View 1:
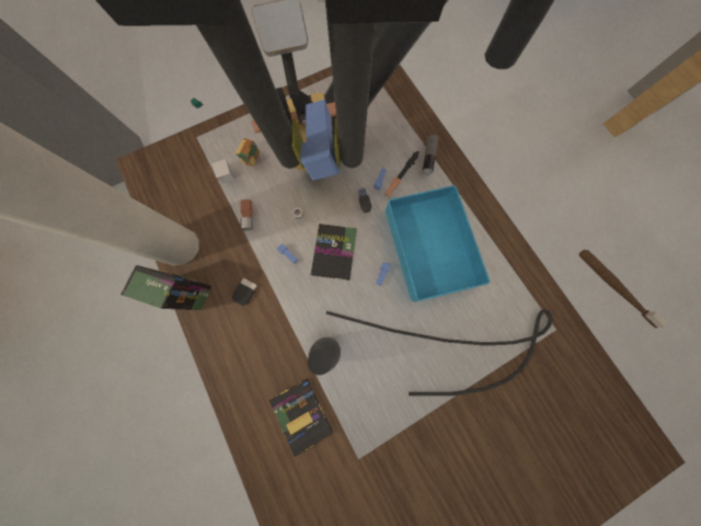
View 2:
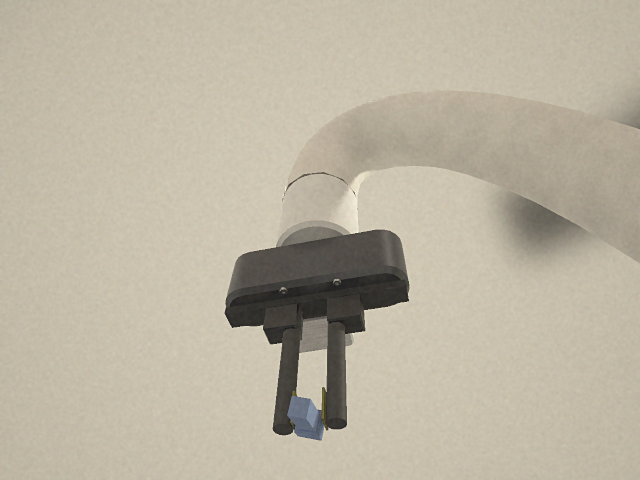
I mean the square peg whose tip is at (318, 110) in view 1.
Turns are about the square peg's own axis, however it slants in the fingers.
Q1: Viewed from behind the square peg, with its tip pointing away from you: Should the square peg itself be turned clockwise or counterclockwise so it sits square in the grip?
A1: Clockwise
